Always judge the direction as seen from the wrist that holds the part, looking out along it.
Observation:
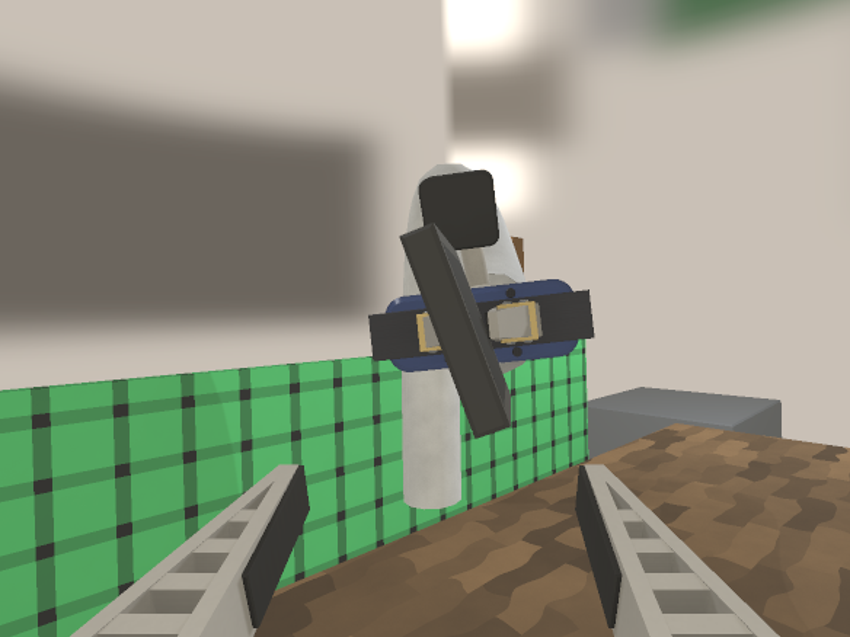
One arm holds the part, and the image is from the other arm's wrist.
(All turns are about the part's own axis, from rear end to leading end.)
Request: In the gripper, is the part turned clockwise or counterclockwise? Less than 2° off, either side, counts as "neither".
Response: clockwise
